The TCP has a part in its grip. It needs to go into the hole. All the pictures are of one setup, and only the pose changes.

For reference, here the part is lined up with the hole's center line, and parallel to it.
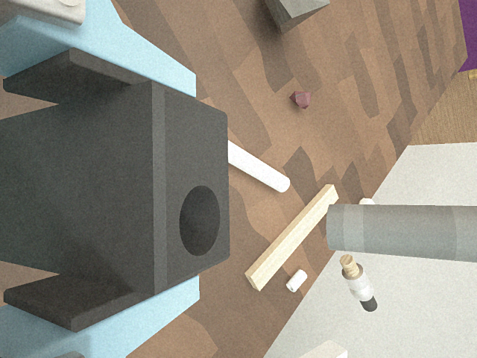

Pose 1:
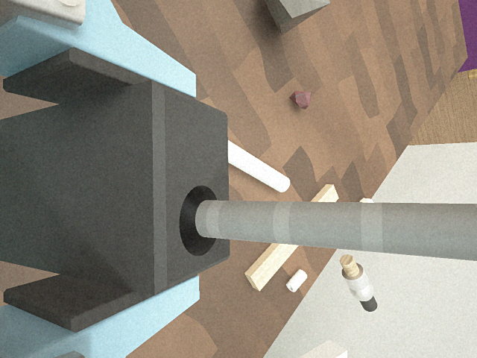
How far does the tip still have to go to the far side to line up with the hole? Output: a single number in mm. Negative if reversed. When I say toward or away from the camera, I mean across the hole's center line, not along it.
0.2
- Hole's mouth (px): x=201, y=220
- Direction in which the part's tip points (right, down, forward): [-0.88, 0.03, 0.47]

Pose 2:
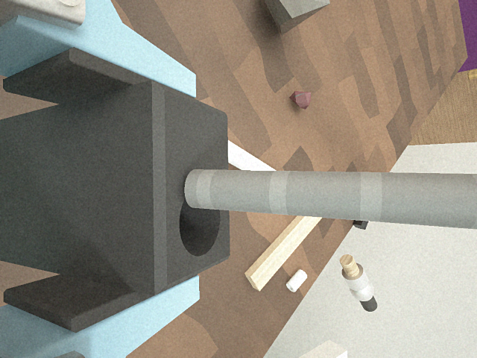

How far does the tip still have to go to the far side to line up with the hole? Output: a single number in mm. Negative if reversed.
3.8
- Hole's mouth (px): x=201, y=220
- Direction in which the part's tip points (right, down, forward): [-0.93, -0.03, 0.37]

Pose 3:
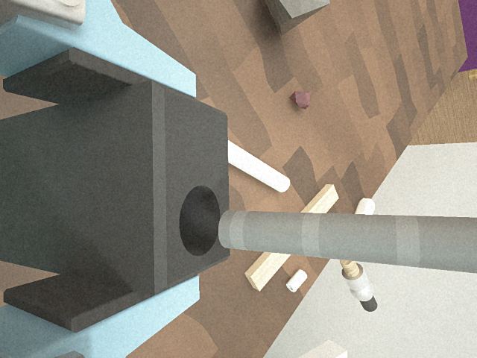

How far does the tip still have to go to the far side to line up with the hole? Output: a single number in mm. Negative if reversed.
-1.1
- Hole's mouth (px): x=201, y=220
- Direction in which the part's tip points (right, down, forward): [-0.89, 0.03, 0.46]

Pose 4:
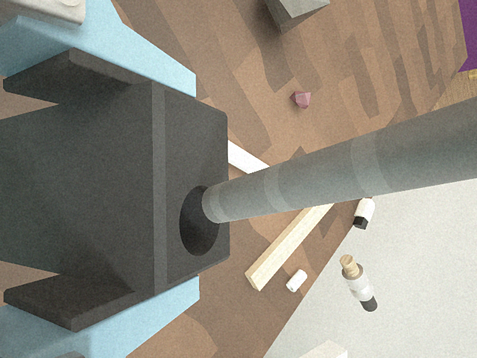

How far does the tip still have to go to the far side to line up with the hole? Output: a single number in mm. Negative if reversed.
1.3
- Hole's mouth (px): x=201, y=220
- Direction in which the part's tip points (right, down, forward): [-0.67, 0.22, 0.71]

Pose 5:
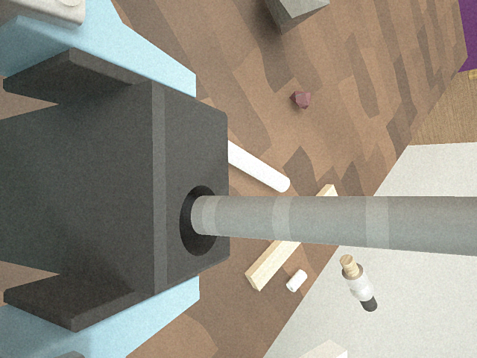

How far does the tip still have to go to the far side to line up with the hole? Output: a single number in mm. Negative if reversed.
2.5
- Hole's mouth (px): x=201, y=220
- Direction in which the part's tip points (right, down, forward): [-0.89, 0.03, 0.46]
